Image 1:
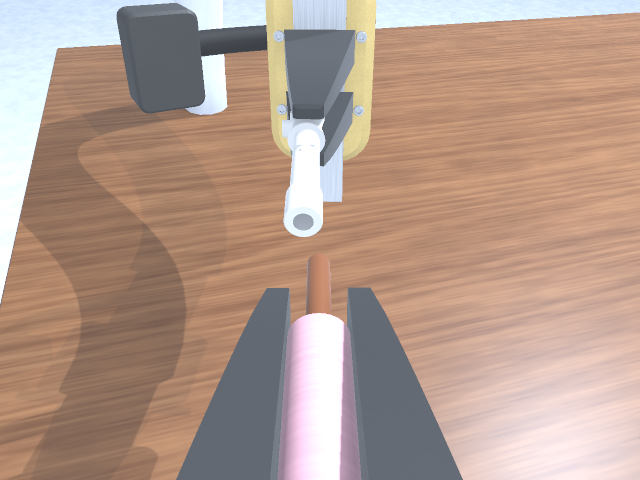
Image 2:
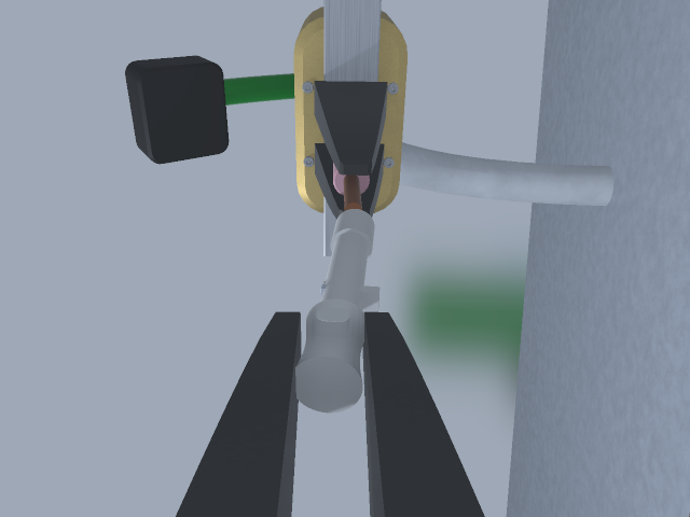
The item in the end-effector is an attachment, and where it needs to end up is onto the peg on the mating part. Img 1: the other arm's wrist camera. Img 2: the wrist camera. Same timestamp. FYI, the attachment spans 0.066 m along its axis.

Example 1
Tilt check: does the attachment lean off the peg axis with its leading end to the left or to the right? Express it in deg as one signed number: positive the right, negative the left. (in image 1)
0
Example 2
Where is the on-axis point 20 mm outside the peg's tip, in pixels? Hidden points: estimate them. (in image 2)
[355, 239]
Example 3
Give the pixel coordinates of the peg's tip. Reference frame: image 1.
[318, 263]
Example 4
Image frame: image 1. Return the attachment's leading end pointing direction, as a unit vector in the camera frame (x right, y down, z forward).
[0.00, 0.62, -0.79]
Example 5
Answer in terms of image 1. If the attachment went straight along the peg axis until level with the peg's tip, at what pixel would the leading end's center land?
[301, 263]
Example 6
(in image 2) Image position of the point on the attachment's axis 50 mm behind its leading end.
[335, 332]
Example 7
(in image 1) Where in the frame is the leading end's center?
[303, 222]
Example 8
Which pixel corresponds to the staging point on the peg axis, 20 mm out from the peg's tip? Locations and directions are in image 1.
[318, 222]
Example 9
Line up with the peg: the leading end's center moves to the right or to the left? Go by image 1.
right
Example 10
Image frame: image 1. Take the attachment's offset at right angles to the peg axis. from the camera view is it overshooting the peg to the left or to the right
to the left
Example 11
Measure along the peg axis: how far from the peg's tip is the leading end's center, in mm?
19.9 mm
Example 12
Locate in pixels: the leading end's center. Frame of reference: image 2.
[355, 226]
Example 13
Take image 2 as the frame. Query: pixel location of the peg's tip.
[353, 210]
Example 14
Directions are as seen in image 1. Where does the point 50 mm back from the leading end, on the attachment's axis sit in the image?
[306, 137]
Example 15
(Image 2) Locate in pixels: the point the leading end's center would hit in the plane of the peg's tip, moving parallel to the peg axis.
[353, 198]
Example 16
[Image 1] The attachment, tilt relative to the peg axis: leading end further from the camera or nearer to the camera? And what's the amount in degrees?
further, 6°
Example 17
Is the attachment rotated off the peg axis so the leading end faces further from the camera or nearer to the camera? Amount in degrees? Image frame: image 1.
further, 6°
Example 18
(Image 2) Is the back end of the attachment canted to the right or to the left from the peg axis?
left
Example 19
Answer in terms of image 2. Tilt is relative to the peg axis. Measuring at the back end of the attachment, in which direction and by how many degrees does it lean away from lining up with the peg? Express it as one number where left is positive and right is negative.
+6°
